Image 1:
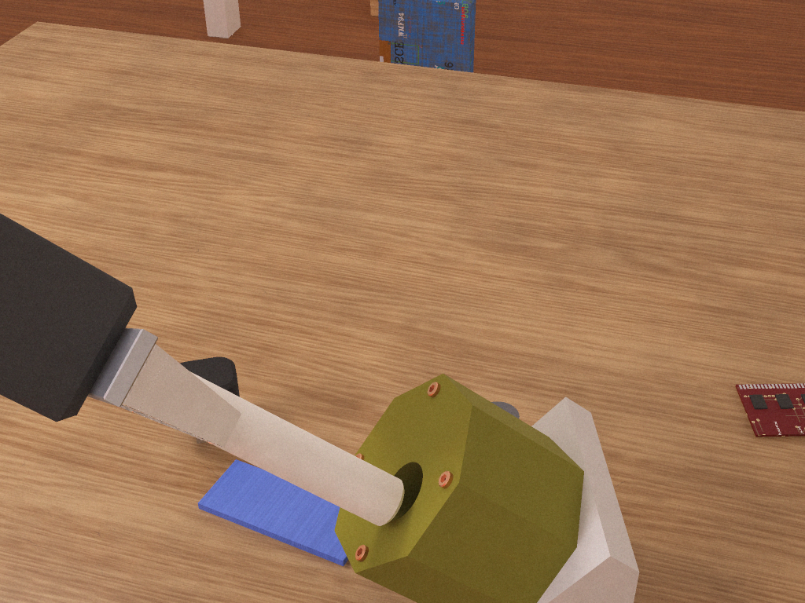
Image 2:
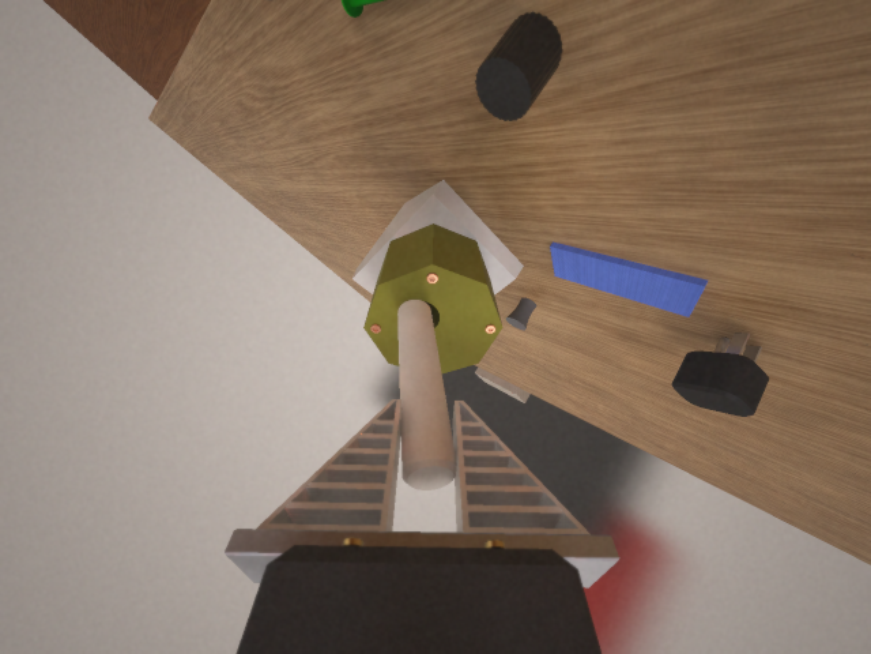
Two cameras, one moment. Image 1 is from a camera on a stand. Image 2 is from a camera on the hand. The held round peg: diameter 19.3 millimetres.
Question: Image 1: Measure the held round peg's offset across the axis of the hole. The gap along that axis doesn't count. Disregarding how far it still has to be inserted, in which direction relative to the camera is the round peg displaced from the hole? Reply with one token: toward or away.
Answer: toward
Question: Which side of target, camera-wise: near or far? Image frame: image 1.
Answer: Near.
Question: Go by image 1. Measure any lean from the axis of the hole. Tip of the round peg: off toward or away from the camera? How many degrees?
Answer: Toward, 6°
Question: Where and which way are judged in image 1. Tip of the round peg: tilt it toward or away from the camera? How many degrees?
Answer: Away, 6°
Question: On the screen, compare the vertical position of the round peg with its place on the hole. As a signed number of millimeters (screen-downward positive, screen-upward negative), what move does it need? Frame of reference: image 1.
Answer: -6 mm
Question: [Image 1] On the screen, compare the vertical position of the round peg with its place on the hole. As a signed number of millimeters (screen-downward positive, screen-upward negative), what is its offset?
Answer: +6 mm
